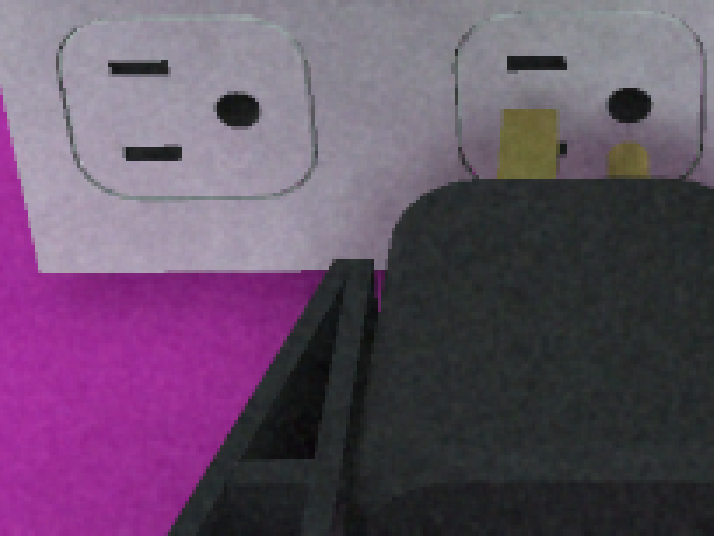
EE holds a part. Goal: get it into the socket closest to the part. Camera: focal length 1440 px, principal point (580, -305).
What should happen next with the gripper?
Shift the part 1 mm nearer to the camera. Then push it straight in.
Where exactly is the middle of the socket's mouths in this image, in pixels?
(580, 105)
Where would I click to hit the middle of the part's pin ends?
(577, 155)
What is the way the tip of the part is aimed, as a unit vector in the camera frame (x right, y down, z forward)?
[0.01, -0.41, 0.91]
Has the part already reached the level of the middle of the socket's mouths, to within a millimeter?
no
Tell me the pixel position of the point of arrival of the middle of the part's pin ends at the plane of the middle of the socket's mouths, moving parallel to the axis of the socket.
(576, 110)
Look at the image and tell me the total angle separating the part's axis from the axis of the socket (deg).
1 degree
